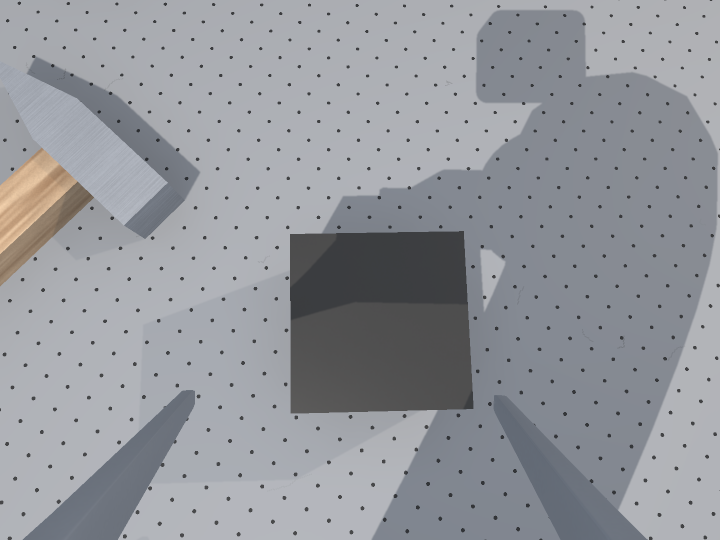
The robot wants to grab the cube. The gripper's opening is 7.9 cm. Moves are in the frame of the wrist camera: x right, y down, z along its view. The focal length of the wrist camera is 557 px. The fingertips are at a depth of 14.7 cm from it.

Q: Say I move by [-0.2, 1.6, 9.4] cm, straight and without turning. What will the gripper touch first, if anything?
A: The cube
